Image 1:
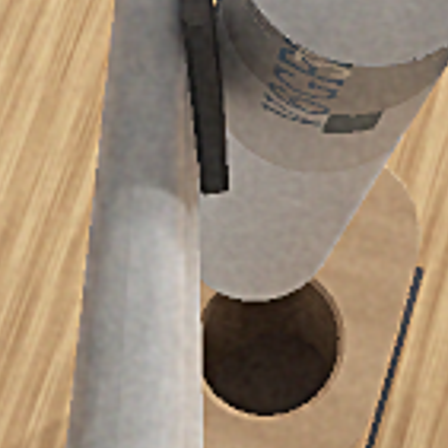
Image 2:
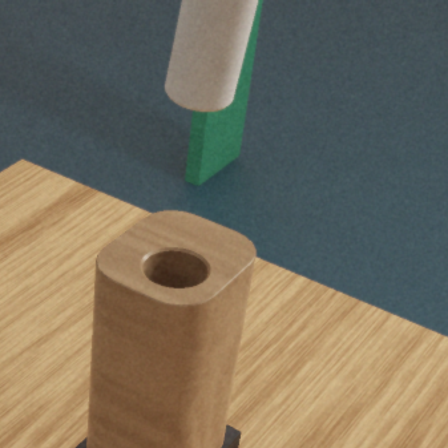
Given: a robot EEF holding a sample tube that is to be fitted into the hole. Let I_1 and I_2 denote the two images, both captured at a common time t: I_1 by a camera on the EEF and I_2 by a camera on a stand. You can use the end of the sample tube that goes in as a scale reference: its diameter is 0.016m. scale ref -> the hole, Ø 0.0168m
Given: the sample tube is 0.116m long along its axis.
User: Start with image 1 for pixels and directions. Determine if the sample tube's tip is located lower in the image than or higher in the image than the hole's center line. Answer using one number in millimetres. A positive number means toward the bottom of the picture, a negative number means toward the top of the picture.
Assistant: -5
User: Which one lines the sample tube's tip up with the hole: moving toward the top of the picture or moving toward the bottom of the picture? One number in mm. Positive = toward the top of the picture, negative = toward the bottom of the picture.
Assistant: -5
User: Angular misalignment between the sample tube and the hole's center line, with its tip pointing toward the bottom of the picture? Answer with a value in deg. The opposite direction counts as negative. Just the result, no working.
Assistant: 0
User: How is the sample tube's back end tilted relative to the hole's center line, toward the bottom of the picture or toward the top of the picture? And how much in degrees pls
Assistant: 0 degrees
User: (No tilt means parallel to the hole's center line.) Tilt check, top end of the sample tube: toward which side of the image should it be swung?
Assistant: Left
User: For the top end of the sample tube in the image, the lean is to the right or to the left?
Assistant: right
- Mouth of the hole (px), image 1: (267, 341)
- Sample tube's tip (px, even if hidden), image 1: (254, 219)
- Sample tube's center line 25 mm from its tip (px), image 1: (277, 162)
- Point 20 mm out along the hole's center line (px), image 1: (263, 314)
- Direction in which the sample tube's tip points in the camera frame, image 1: [-0.16, 0.36, 0.92]
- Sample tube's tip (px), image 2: (198, 96)
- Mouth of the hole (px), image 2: (175, 267)
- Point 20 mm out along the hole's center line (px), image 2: (182, 199)
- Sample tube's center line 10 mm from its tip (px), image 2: (207, 55)
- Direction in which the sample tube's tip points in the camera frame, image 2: [-0.11, 0.73, 0.67]
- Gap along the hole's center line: 45 mm
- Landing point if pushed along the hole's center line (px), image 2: (179, 255)
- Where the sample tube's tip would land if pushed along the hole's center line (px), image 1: (264, 293)
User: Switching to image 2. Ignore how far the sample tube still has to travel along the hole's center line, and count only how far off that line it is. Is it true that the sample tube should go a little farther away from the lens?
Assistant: No
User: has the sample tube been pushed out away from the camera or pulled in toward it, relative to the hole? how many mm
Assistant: pushed out away from the camera, 5 mm
